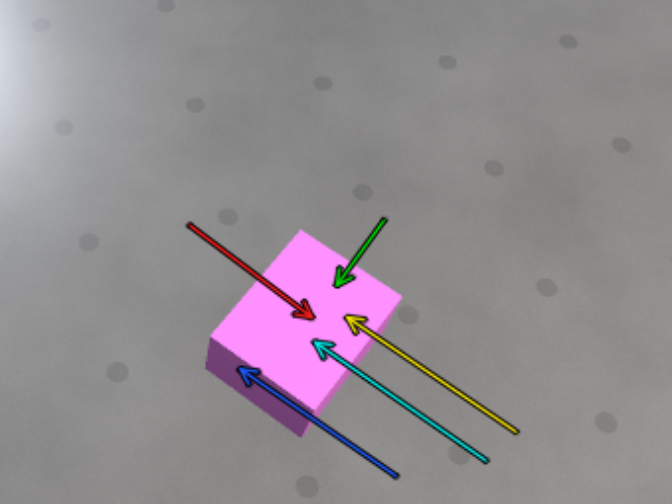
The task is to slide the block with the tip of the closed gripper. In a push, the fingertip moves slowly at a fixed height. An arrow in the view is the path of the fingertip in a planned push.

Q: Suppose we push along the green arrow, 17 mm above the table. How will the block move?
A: It slides along with almost no turn.
